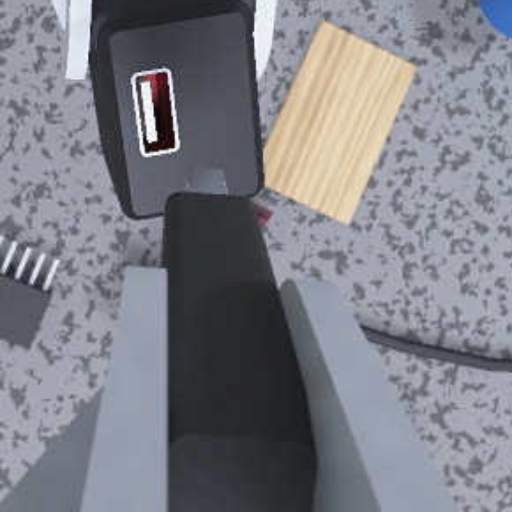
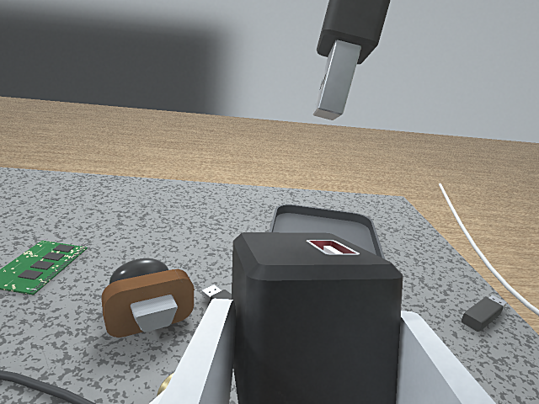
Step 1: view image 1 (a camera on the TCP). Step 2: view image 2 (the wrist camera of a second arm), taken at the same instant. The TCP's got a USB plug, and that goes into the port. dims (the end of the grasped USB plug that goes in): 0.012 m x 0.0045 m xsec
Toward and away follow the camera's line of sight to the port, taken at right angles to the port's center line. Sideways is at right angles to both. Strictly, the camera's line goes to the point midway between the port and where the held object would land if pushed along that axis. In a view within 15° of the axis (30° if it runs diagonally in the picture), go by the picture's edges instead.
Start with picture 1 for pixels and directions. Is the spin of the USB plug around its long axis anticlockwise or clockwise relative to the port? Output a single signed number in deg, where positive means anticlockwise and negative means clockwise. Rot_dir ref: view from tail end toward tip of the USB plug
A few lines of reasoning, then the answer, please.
Across its tip, its midline runs from (182, 212) to (219, 215)
Matched to the port, that would run from (182, 215) to (219, 211)
So it's rolled about 11° clockwise
So: -11

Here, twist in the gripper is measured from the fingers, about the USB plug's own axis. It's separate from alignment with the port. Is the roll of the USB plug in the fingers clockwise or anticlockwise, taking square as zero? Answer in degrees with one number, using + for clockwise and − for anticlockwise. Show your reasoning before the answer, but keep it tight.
Across its tip, its midline runs from (182, 212) to (219, 215)
Square in the fingers, that would run from (182, 212) to (219, 215)
So it's rolled about 0°
So: 0

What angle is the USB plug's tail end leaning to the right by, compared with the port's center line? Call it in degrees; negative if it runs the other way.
-9

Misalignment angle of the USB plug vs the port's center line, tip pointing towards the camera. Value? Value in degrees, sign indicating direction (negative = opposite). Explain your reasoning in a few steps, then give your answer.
Tip at (201, 213)
30 mm back along its center line: (214, 349)
If it were straight, that would be at (286, 370)
The difference has a component of 46.5 px nearer to the camera
At about 9.33 px/mm, that's 46.5 / 9.33 = 5.0 mm
Its tail end leans asin(5.0 / 30) = 10° that way, so its tip points further from the camera
So: -10

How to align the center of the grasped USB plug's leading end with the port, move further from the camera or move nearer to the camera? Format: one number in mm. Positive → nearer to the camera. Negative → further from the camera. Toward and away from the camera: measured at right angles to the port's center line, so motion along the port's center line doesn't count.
4.5
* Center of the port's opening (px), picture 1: (155, 113)
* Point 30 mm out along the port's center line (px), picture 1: (206, 201)
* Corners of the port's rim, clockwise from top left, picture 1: (134, 76), (167, 70), (176, 148), (144, 153)
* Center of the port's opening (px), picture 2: (330, 246)
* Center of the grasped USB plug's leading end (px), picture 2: (326, 115)
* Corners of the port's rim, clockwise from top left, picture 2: (308, 240), (332, 240), (357, 254), (328, 254)
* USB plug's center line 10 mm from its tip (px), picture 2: (340, 61)
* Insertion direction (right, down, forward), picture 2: [-0.03, 1.00, 0.06]
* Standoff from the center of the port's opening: 24.1 mm
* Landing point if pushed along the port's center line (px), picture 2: (321, 242)
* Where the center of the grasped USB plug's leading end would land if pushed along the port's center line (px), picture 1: (161, 141)
